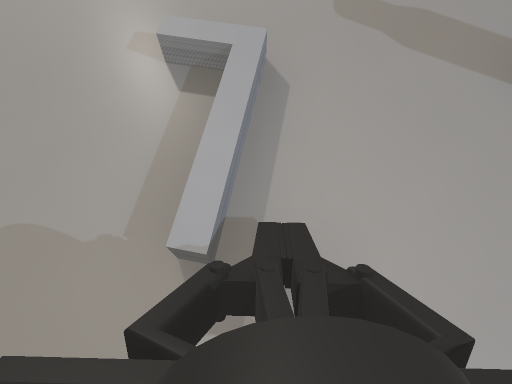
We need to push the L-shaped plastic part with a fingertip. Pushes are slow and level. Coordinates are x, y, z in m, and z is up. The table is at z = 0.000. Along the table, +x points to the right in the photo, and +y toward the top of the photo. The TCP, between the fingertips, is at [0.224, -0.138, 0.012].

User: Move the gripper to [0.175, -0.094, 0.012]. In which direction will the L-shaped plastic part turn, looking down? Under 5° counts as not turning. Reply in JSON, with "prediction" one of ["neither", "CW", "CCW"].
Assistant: {"prediction": "CW"}

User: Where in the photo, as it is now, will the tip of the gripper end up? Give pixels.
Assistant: [175, 148]

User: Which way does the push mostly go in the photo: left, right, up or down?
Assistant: left

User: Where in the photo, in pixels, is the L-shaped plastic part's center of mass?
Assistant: [220, 105]

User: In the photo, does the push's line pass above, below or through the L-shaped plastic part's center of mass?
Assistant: Below it
